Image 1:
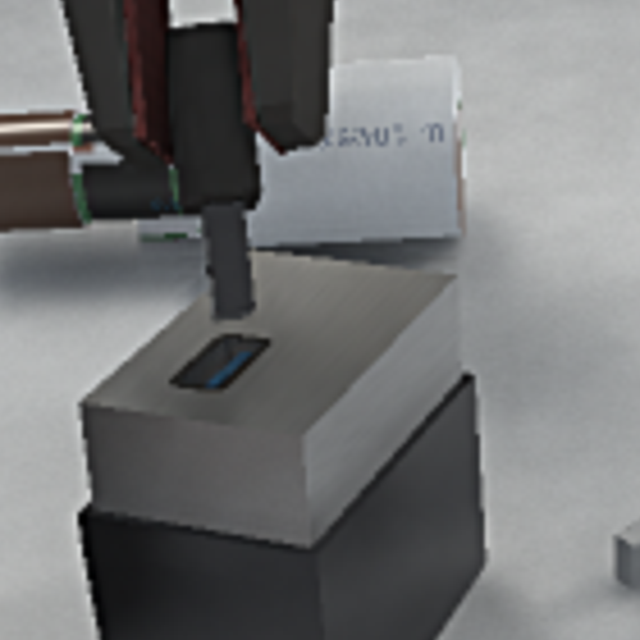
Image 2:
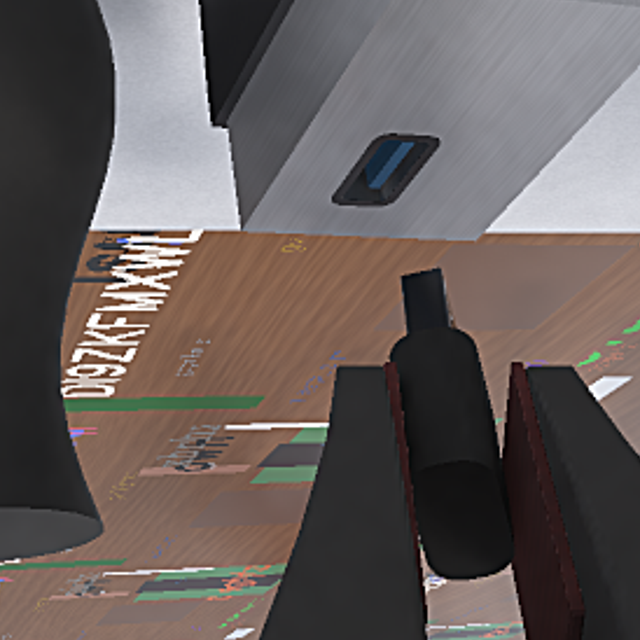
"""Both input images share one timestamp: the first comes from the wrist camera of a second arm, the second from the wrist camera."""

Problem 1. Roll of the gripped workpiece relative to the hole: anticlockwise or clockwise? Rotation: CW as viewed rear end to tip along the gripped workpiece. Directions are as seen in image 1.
anticlockwise

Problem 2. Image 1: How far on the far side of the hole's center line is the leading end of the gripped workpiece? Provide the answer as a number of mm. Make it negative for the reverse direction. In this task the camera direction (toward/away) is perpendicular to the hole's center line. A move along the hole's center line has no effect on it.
-12.6

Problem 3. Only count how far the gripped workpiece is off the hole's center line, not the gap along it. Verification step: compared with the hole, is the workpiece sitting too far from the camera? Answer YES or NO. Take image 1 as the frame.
NO

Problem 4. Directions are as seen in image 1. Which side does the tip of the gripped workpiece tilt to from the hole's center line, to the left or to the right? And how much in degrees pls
right, 1°

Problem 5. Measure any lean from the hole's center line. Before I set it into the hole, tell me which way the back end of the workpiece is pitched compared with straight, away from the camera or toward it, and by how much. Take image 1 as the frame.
Away from the camera by 28°

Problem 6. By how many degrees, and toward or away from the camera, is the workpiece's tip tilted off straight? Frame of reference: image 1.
28 degrees, toward the camera.

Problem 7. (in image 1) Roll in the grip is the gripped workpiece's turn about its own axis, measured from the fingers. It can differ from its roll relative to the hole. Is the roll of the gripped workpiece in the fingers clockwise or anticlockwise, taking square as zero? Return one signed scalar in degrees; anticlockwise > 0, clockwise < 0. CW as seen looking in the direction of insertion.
15
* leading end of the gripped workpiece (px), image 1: (233, 316)
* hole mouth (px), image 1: (221, 362)
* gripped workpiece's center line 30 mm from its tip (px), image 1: (202, 42)
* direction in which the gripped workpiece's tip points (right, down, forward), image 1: [0.11, 0.99, 0.11]
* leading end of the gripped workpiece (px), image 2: (431, 312)
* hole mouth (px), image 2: (384, 171)
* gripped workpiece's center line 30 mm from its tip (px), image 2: (460, 517)
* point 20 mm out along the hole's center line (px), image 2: (416, 347)
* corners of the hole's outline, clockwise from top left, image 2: (384, 139), (431, 142), (384, 201), (340, 199)
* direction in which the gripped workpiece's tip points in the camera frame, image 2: [0.00, -0.57, 0.82]
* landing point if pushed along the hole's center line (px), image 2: (413, 219)
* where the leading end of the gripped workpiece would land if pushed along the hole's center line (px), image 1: (241, 408)

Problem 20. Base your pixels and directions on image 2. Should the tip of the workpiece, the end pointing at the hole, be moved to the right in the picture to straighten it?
No

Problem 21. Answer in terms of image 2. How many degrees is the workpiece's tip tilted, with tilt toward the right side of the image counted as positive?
2°

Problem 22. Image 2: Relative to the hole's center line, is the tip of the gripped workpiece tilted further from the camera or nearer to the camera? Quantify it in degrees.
further, 28°

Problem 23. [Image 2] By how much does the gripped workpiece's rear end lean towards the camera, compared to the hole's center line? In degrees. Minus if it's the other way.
28
